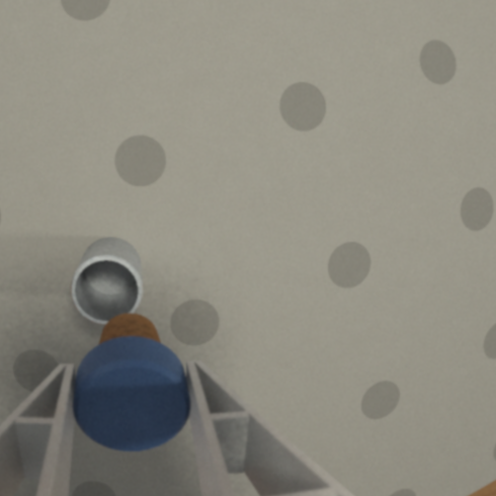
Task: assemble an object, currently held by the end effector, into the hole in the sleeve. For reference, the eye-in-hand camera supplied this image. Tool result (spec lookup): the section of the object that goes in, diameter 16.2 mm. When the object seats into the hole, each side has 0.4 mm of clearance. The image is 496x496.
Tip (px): [129, 337]
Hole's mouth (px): [106, 291]
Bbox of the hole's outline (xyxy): [75, 260, 138, 320]
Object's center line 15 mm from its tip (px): [130, 371]
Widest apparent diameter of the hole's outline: 63 px
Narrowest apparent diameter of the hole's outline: 60 px
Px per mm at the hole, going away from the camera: 3.6
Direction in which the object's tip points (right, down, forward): [-0.04, -0.20, 0.98]
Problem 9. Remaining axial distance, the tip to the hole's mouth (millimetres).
Can't tell exactly when looking along the axis: probably 12 to 28 mm. A look from the side would settle it.
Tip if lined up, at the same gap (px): [102, 311]
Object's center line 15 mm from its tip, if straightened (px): [129, 361]
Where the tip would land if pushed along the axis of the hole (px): [130, 314]
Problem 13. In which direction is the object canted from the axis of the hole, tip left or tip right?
Left
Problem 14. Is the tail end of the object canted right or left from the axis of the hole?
Right
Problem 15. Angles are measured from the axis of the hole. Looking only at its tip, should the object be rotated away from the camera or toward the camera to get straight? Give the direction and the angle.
Away from the camera, 10°
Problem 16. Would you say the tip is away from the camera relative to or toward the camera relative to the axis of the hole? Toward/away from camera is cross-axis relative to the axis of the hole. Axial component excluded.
Away
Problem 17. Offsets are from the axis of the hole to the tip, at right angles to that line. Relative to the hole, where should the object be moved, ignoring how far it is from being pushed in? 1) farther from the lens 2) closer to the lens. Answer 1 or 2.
2
